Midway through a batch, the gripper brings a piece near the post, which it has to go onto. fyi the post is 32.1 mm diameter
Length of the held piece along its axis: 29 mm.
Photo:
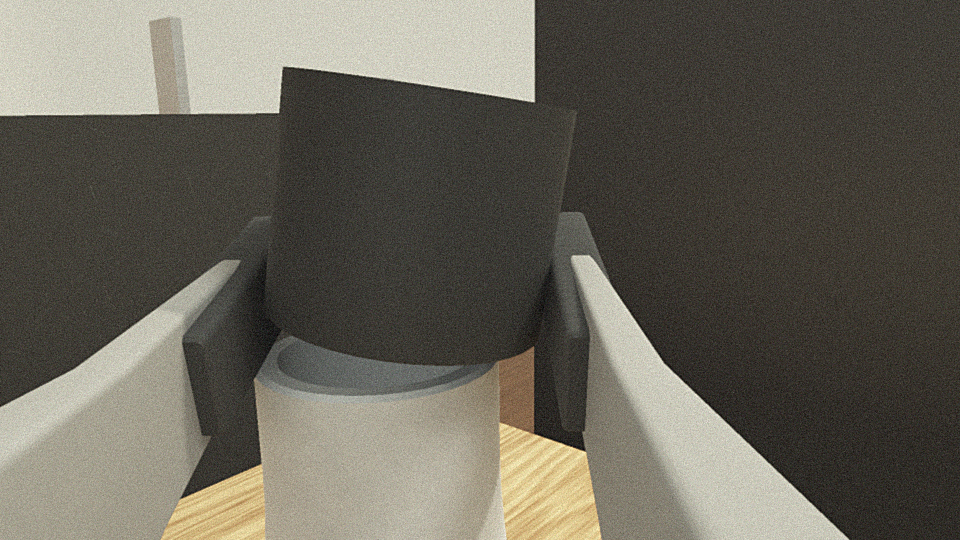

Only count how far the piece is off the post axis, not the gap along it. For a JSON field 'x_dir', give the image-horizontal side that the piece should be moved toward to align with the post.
left

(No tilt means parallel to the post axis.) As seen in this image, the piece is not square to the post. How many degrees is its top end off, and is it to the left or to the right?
9 degrees, to the right

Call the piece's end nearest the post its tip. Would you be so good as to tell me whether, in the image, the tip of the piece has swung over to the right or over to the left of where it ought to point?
It has swung 9° over to the left.

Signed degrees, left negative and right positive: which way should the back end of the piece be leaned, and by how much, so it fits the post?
-9°
